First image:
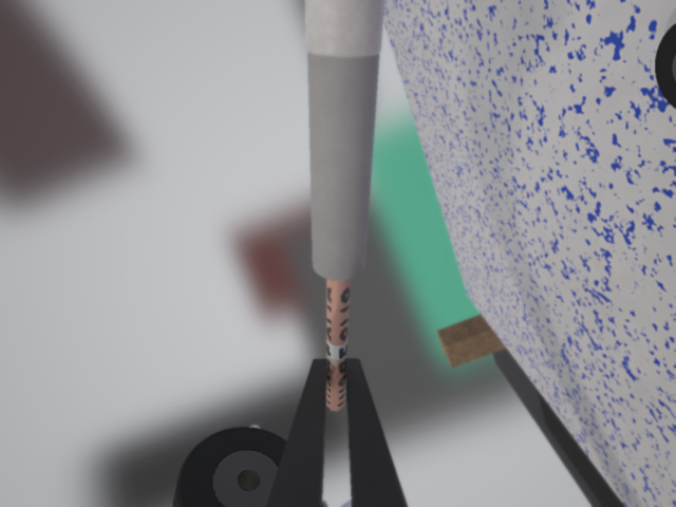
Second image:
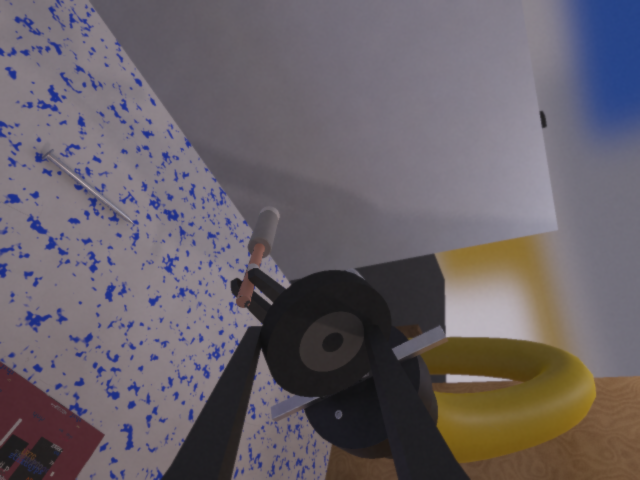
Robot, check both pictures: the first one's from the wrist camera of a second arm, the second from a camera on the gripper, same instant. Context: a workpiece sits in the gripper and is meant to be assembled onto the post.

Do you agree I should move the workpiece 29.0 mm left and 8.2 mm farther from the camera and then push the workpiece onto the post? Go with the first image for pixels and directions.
No. That move goes the wrong way. Swing the workpiece's back end 18.3° right and 8.5° farther from the camera, pivoting on its leading end. Move the workpiece 29.0 mm right and 8.2 mm farther from the camera. Then guide it straight on.
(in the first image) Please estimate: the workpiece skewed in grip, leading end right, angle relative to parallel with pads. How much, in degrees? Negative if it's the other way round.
+20.5
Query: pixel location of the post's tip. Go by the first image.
(335, 403)
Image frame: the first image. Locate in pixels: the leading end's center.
(248, 480)
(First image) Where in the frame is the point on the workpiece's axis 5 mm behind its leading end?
(245, 490)
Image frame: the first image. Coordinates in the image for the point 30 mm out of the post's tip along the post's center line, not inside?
(334, 454)
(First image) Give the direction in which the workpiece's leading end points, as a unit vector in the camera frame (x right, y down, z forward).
[0.30, -0.88, -0.37]
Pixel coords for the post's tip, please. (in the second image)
(242, 301)
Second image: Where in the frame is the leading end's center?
(321, 326)
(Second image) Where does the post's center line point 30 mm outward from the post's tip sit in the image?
(227, 351)
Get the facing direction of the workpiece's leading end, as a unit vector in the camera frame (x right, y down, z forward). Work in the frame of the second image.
[-0.37, -0.36, 0.86]
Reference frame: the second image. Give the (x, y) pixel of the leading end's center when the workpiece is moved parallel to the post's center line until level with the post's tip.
(320, 294)
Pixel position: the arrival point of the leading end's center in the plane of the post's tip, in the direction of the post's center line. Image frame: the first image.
(240, 442)
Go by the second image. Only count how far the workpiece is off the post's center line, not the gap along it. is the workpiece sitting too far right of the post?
yes
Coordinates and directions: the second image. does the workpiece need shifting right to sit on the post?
no
